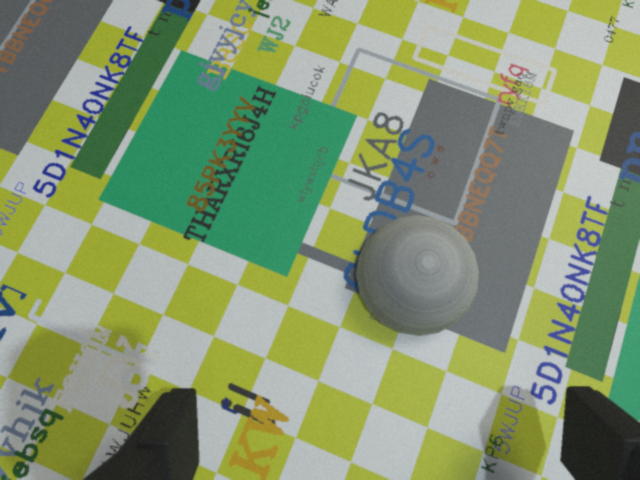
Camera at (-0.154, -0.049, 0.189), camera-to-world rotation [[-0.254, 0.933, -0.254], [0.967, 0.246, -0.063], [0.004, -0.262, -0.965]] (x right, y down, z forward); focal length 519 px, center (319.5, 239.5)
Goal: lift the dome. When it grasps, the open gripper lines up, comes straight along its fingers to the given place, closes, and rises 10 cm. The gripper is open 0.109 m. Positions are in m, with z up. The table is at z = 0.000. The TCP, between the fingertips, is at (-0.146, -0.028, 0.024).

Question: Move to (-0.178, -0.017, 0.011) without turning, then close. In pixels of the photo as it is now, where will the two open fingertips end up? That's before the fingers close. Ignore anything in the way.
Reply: (266, 335) and (587, 333)

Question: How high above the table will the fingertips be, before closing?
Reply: 0.011 m

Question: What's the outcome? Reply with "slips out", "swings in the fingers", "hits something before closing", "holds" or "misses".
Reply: slips out
